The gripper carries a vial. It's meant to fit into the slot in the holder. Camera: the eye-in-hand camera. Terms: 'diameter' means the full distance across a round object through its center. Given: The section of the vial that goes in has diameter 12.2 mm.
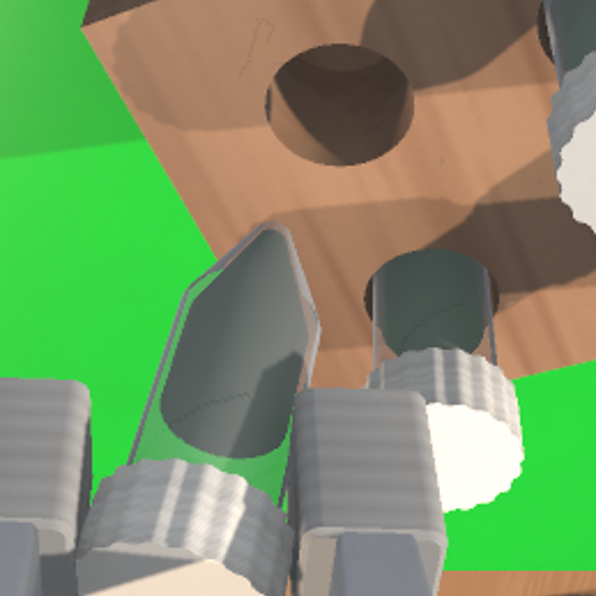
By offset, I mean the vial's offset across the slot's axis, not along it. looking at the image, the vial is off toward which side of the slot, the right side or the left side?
the left side

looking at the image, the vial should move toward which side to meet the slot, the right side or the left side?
the right side

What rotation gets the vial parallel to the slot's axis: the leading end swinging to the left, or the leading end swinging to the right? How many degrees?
Left, 8°

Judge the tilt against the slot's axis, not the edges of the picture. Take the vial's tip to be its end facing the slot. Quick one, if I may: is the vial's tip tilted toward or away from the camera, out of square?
Toward

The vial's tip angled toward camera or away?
toward

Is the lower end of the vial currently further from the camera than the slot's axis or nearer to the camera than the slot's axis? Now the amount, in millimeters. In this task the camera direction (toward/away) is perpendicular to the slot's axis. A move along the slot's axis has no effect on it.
Further, 6 mm
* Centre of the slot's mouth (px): [339, 107]
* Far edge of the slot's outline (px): [335, 166]
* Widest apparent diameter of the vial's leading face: 34 px
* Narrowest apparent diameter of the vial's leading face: 24 px
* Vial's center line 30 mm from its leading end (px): [198, 506]
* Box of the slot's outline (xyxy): [265, 43, 414, 166]
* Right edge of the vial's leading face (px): [290, 236]
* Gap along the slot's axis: 12 mm
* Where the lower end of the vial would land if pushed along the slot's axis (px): [280, 153]
